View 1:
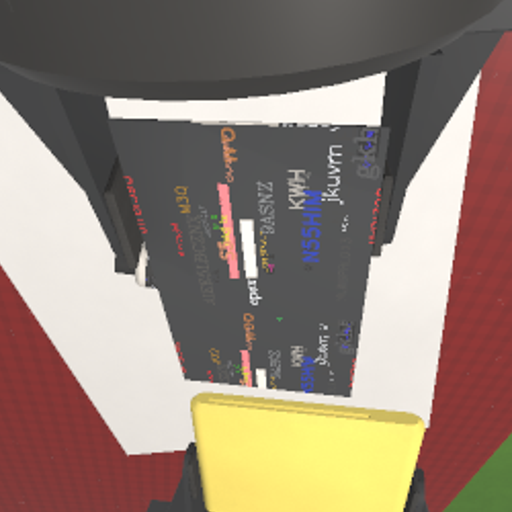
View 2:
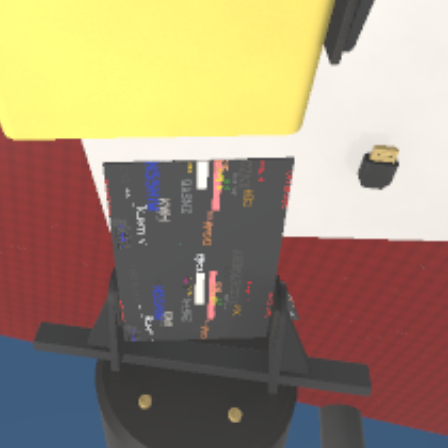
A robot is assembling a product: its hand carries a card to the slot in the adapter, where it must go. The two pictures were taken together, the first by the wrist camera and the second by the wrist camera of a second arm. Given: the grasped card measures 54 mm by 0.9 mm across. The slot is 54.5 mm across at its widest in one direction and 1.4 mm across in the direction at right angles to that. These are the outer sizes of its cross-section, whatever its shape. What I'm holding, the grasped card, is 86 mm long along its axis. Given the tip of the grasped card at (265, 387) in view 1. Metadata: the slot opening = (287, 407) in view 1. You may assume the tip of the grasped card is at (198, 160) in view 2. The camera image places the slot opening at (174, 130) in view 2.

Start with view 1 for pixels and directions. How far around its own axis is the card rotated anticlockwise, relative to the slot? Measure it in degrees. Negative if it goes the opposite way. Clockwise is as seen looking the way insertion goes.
-0.8
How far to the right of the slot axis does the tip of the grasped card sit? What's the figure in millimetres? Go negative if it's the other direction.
-6.9
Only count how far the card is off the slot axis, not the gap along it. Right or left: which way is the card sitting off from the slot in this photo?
left
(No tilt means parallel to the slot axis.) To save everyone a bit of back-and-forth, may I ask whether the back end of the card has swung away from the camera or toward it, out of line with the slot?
Toward
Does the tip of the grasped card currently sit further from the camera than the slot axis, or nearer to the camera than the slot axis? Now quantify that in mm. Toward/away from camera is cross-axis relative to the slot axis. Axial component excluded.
nearer, 1.1 mm
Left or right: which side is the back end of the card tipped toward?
Left
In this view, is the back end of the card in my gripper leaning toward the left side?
Yes
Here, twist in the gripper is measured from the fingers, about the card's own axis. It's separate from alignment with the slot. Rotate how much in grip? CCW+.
+10.3°
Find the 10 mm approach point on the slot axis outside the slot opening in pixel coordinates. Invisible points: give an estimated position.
(287, 385)
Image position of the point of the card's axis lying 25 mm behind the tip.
(261, 336)
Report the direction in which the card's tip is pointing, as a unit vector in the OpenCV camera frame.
[0.05, 0.64, 0.77]
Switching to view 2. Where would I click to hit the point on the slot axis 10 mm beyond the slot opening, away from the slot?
(174, 154)
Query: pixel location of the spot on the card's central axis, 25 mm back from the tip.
(197, 224)
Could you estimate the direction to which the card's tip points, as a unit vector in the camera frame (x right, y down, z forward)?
[-0.02, -0.80, -0.59]
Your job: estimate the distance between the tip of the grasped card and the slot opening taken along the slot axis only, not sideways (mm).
10.1 mm
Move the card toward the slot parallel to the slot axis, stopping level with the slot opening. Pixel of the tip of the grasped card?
(199, 136)
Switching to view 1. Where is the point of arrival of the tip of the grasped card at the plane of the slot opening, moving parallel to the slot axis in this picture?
(266, 410)
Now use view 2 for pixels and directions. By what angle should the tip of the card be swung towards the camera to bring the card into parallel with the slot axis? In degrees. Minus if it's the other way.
12.7
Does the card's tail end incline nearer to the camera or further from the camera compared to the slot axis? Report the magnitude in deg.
nearer, 12.7°
